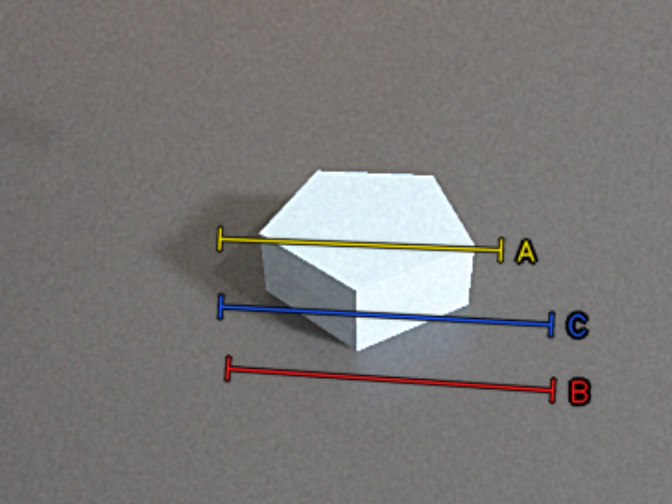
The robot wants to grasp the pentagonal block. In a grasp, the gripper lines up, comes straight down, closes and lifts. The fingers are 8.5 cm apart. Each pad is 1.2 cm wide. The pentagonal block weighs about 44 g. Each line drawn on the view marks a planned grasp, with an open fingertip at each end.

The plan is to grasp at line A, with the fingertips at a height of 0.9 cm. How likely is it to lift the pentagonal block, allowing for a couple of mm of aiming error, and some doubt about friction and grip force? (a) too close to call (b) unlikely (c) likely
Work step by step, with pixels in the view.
Open fingertips: (220, 239) and (501, 250)
Way in: clear.
The fingers overlap it by 1.2 cm from their tips.
Width at the pads: 5.4 cm
Once gripped, the pads press on it about 20° from head-on.
Weight: about 44 g
Center of mass: (367, 248), 0.3 cm horizontally from the middle of where it's gripped
The pads can hold that.
Answer: c
